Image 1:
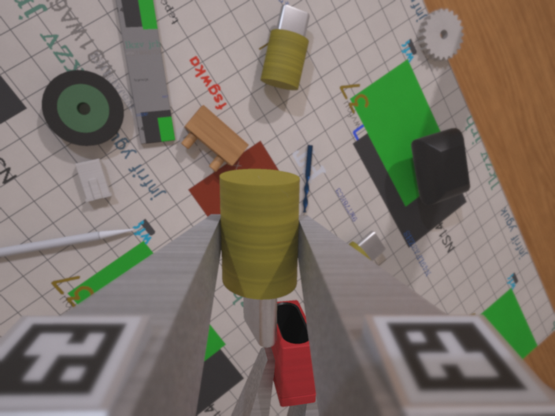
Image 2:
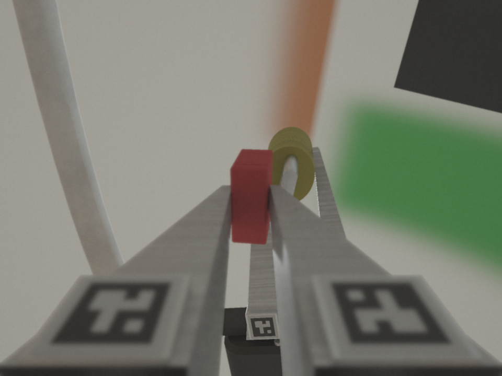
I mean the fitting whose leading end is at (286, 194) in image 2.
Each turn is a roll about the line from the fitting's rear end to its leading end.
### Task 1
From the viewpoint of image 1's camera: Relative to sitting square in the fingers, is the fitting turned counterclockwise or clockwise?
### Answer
Counterclockwise
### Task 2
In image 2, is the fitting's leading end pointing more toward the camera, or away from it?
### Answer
Toward
